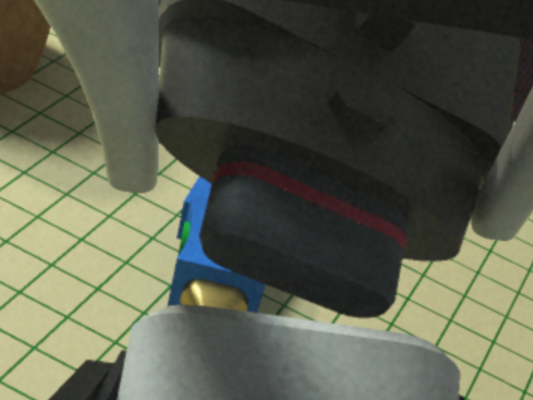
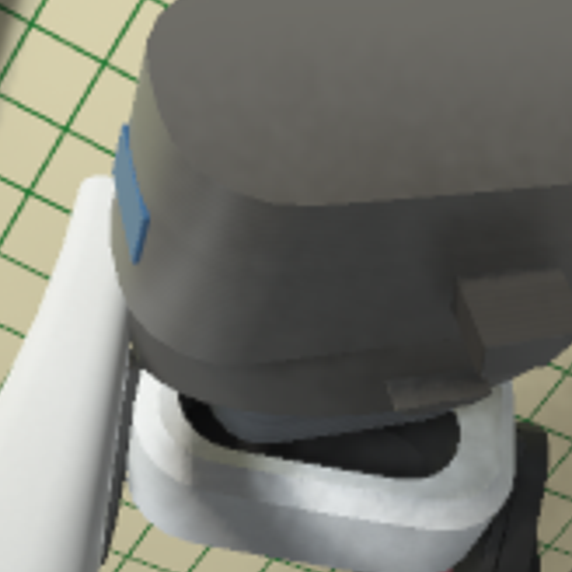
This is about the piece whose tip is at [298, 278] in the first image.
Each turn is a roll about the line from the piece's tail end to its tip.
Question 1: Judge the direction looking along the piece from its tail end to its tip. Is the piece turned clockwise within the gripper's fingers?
No
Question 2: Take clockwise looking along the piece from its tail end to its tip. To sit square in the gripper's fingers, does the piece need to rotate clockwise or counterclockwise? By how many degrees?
Clockwise, 18.4°
